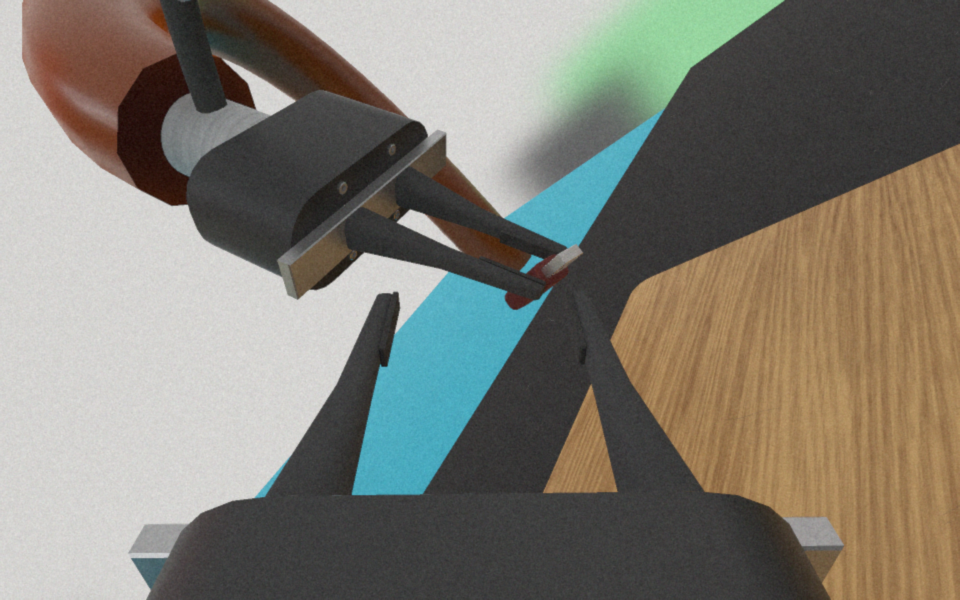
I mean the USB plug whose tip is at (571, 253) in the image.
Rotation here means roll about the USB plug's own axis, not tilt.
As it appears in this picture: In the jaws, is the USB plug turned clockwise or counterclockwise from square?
Clockwise

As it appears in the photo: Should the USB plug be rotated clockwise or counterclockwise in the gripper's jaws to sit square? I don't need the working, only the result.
Counterclockwise

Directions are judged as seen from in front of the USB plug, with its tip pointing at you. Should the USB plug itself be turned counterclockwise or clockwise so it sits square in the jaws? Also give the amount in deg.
Counterclockwise, 18 deg

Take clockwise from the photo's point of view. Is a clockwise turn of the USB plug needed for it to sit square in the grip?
No
